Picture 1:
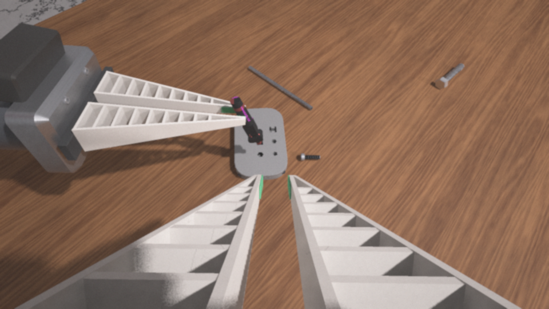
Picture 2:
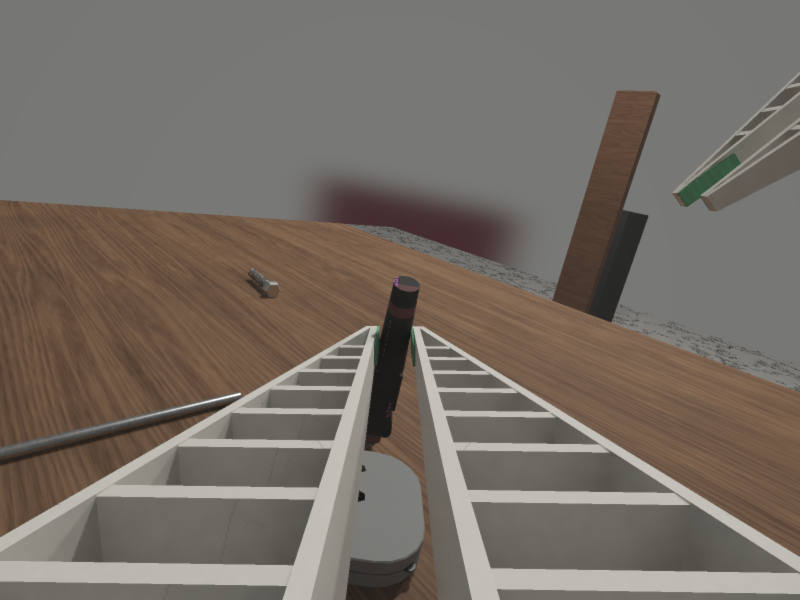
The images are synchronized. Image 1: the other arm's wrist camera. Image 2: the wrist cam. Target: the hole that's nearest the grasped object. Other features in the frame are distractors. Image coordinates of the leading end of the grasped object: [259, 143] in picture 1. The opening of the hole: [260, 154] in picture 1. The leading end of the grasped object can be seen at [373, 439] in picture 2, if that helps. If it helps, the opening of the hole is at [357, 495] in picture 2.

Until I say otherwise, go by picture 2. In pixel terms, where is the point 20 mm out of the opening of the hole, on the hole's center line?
[367, 448]
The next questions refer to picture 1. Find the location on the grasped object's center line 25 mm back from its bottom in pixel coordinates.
[251, 128]
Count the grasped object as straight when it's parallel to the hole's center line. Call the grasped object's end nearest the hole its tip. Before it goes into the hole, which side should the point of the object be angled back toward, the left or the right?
It should be angled back toward the left.
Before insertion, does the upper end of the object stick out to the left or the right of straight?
left
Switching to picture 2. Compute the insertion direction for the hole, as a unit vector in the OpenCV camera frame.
[-0.19, 0.94, 0.27]
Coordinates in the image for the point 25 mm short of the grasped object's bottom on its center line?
[384, 385]
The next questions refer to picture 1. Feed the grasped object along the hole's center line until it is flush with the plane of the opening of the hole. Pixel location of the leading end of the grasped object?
[260, 155]
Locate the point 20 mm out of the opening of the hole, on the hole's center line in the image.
[259, 144]
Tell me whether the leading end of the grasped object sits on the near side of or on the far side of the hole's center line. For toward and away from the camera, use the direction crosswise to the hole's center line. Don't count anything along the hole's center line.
Near side
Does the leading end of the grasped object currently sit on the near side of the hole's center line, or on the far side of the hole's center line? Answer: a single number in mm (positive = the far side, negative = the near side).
-1.3
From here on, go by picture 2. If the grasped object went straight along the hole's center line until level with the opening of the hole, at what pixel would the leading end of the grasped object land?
[360, 497]
